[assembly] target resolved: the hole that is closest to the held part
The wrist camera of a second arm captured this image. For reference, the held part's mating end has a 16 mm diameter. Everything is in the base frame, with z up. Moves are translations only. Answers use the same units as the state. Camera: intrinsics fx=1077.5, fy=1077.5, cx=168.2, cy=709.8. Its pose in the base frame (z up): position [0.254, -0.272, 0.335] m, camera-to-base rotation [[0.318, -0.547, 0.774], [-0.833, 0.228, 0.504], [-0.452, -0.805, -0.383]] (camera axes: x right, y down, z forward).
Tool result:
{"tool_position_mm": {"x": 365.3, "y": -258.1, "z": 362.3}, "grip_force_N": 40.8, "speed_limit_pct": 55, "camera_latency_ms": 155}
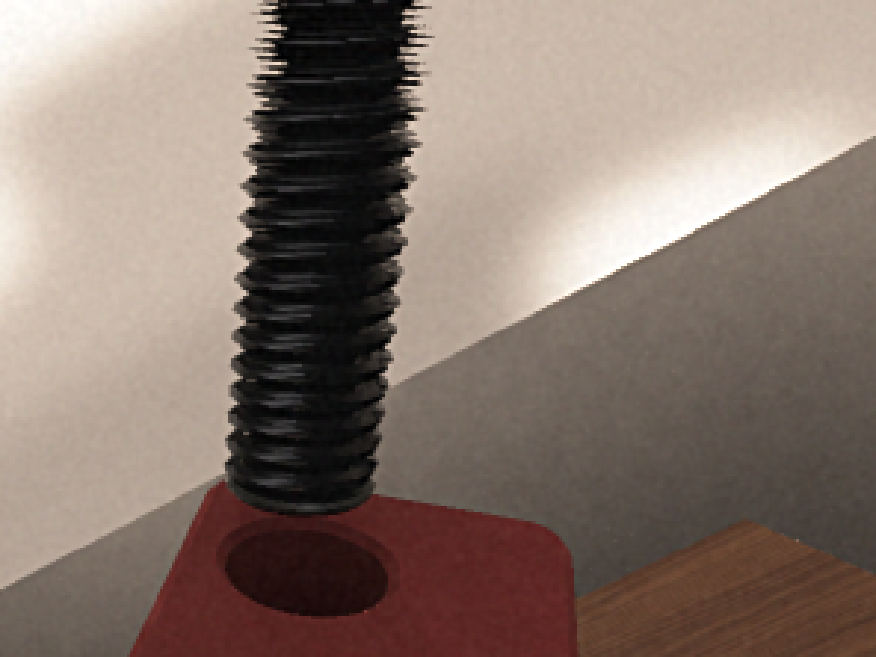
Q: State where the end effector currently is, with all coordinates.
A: {"x": 365.3, "y": -258.1, "z": 362.3}
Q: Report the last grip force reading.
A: 40.8 N
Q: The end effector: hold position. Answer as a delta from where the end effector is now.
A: {"x": 0.0, "y": 0.0, "z": 0.0}
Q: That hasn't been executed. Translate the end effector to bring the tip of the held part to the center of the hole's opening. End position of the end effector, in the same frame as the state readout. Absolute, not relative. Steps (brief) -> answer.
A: Now at {"x": 365.3, "y": -258.1, "z": 362.3}
Move by {"x": -6.7, "y": -0.2, "z": -5.7}
x: 365.3 - 6.7 = 358.6
y: -258.1 - 0.2 = -258.3
z: 362.3 - 5.7 = 356.6
Answer: {"x": 358.6, "y": -258.3, "z": 356.6}
